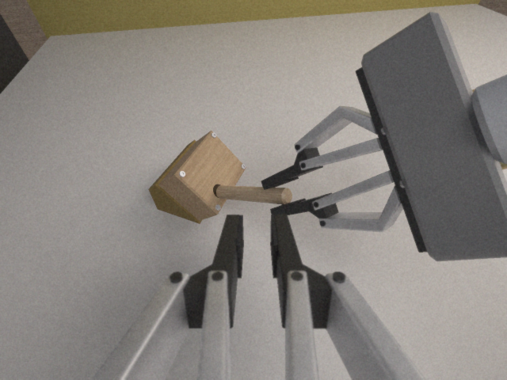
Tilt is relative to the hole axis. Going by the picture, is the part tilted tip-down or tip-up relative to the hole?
tip-up
